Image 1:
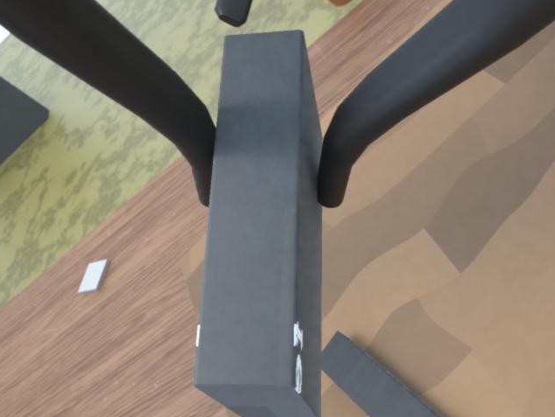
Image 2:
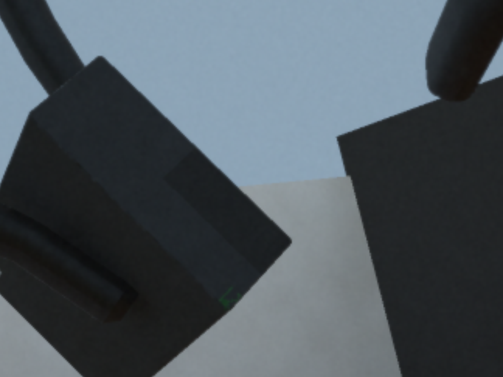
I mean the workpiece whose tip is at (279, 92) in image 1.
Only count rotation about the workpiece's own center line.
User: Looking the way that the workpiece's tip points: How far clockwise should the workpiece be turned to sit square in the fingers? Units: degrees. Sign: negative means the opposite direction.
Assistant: 9.8
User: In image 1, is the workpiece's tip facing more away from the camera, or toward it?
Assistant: Away
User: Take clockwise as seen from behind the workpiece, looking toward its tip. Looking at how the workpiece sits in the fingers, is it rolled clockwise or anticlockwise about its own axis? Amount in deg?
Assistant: Anticlockwise, 9.8°
